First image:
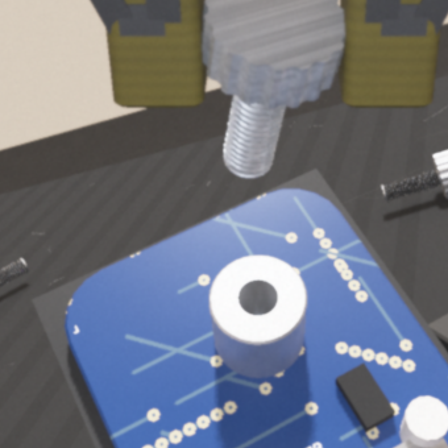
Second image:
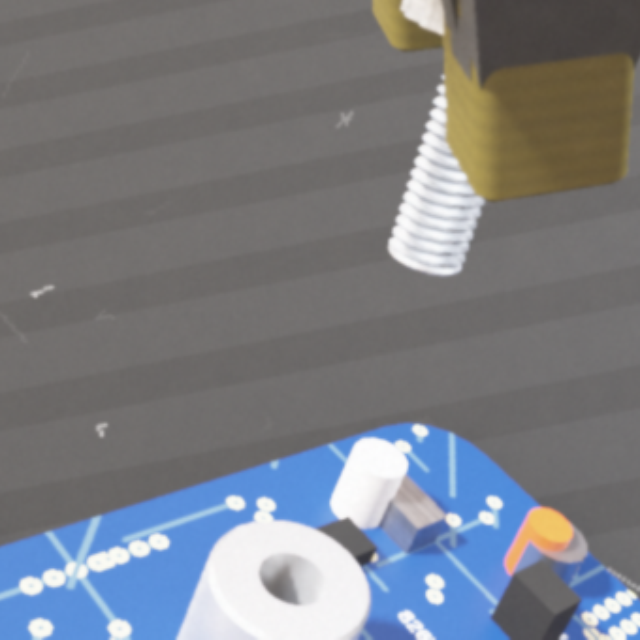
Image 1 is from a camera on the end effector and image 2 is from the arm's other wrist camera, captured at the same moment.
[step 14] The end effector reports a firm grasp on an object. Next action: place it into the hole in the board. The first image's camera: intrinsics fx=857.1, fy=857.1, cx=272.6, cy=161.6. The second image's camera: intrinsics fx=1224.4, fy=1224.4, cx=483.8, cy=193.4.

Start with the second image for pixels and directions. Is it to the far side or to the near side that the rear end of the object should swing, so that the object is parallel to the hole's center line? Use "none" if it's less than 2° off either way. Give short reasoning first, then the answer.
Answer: If it were straight, the object would be seen about 63° from end-on
It's seen about 71° from end-on
Its rear end leans 71 - 63 = 8° to the far side, so its leading end points to the near side
Answer: near side

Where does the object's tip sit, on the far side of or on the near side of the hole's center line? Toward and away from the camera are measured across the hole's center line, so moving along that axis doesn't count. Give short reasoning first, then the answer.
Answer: The second image: leading end at (424, 259), hole at (292, 578)
The first image: leading end at (247, 159), hole at (258, 297)
Let g be the gap along the axis, d the offset away from the second image's camera, and s the offset to the right in the second image
s ≈ -0.5 mm
In the second image it looks 24.9 mm out along the axis: 0.74 g + 0.67 d = 24.9
In the first image it looks -0.7 mm across the axis (right is positive): 0.88 d - 0.48 s = -0.7
Solving: g = 34.6 mm, d = -1.1 mm
Answer: near side

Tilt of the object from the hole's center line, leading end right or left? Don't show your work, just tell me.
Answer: right
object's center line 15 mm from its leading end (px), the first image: (265, 74)
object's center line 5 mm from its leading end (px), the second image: (443, 200)
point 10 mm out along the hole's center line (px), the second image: (329, 493)
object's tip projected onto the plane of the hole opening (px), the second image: (283, 584)
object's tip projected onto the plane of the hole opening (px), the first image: (253, 291)

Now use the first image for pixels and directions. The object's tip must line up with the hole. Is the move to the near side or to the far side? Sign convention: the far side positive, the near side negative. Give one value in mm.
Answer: -1.0

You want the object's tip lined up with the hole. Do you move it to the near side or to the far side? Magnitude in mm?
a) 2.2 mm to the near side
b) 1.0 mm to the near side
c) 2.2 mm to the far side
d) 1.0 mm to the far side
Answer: b
